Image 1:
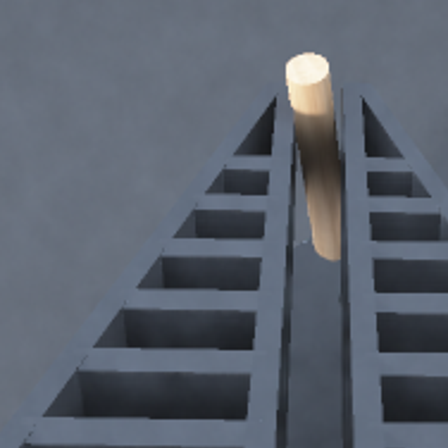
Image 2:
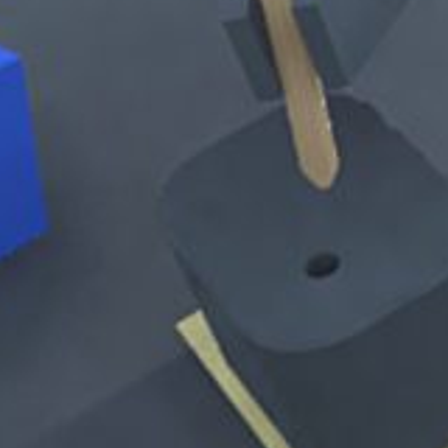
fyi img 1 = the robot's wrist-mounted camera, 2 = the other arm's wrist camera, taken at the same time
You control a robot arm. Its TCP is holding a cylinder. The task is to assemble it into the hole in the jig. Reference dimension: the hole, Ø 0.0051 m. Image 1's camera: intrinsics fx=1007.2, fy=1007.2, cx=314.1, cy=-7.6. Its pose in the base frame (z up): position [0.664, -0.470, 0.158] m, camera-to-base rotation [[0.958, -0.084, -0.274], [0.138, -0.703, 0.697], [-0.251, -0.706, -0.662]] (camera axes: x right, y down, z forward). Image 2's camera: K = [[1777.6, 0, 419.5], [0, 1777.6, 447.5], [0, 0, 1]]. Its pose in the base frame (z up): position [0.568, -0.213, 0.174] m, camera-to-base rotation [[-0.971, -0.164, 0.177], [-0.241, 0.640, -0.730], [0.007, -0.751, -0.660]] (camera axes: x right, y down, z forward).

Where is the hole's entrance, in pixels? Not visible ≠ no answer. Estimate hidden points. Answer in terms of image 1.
(359, 299)

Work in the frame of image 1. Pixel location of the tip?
(333, 255)

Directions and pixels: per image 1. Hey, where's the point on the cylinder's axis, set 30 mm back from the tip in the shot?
(311, 99)

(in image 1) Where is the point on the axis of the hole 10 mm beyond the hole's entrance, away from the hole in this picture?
(360, 250)

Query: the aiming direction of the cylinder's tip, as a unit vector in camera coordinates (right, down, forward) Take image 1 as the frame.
[0.10, 0.75, 0.65]

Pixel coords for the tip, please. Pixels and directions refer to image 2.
(324, 184)

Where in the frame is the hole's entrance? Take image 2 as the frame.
(321, 263)

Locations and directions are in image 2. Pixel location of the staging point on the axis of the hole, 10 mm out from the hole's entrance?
(300, 209)

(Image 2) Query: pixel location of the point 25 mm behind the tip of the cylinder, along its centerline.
(285, 15)

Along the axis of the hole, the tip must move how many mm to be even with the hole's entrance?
12 mm

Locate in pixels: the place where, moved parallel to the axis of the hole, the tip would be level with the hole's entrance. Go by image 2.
(348, 248)

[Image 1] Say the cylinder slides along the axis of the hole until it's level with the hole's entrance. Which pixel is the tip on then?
(334, 313)

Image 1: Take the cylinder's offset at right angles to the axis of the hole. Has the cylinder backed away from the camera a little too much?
No

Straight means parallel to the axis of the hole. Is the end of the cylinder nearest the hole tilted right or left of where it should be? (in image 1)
right

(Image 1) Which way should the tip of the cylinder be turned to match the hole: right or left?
Left

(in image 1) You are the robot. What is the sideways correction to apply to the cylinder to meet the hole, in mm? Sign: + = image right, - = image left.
+4 mm

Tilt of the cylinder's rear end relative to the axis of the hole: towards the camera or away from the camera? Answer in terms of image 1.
Towards

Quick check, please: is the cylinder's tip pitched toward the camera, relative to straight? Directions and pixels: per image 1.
No

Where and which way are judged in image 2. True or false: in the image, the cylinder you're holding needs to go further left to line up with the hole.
True

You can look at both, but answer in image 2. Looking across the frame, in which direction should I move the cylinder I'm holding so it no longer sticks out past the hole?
To the left.

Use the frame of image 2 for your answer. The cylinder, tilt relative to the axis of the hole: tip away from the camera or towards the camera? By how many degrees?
Towards, 5°

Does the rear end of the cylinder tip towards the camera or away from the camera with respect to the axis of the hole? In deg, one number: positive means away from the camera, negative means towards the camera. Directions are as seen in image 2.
+5
